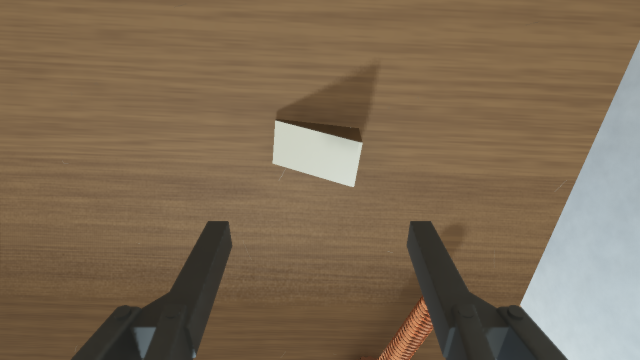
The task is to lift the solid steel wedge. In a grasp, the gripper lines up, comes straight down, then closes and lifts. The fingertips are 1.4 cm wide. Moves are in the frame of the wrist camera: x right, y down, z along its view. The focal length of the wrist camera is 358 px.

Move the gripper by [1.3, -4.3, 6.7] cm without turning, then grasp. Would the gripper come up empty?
Yes.
